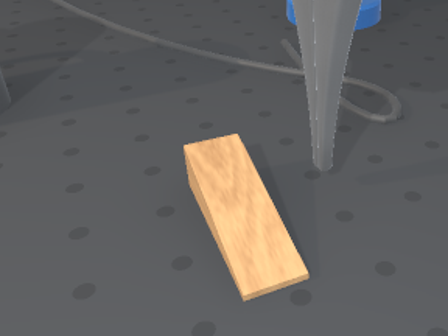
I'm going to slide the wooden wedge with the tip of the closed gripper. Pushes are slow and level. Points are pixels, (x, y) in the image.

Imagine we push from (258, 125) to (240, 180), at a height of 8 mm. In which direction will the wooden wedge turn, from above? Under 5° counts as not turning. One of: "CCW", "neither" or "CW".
CCW
